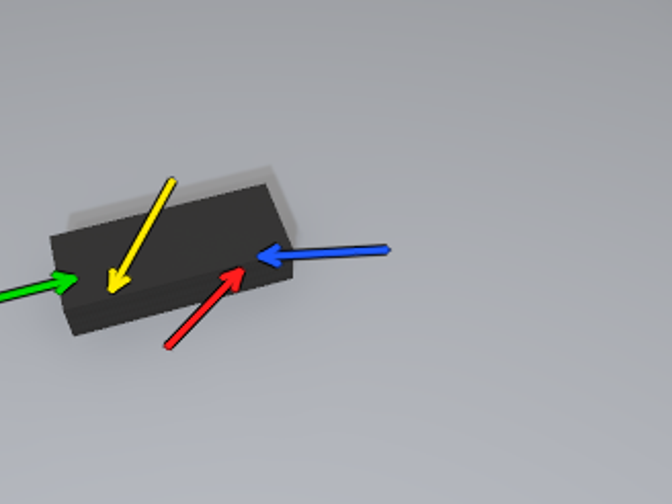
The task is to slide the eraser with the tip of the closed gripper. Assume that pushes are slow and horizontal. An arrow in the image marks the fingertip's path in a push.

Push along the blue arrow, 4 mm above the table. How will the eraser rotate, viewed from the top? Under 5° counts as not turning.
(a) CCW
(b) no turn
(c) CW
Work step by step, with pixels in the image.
The push goes from (386, 249) to (261, 256).
In the image, it goes mostly left.
The center of mass is at (172, 257).
The push's line passes through the center of mass.
Pushing left, through the center of mass, slides it with almost no turn.
Answer: b
